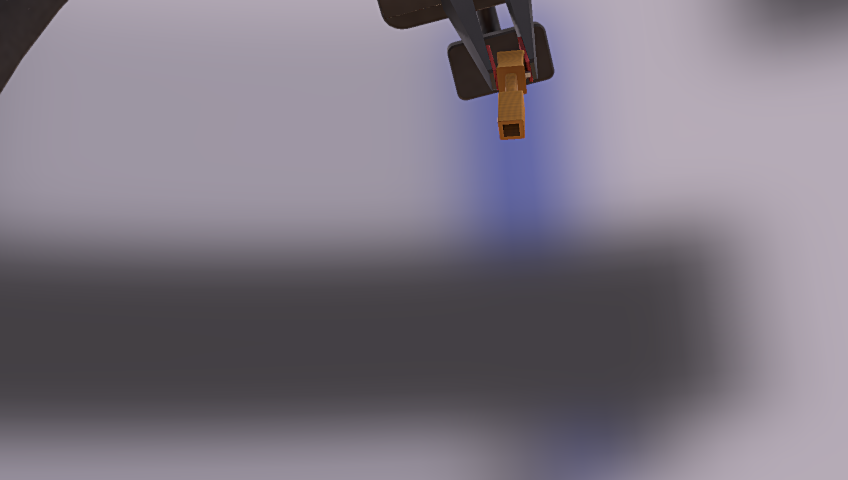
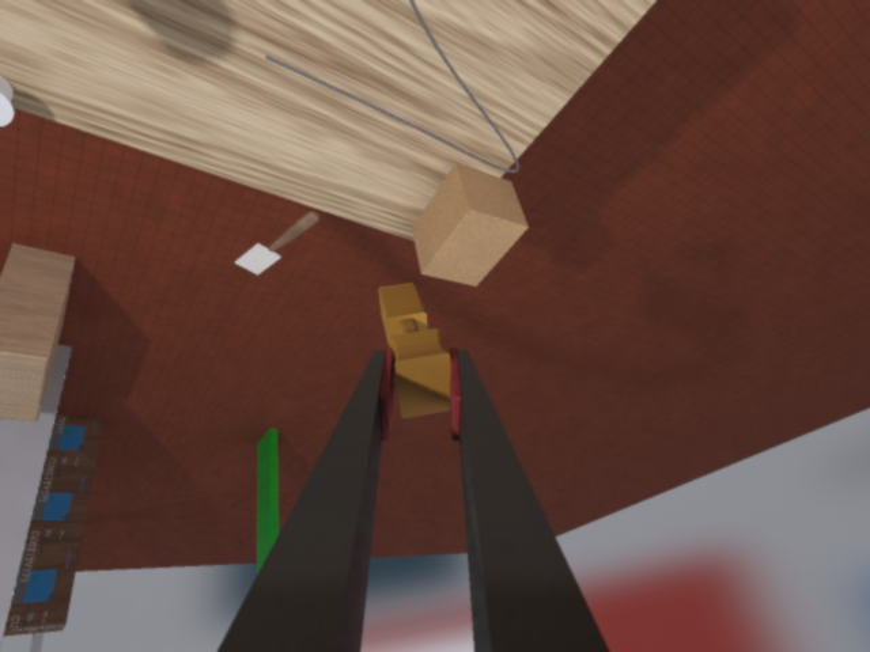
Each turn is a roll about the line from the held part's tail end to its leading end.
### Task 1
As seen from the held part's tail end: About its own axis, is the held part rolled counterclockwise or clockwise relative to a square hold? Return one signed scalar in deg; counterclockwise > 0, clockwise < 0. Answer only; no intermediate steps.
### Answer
3.9
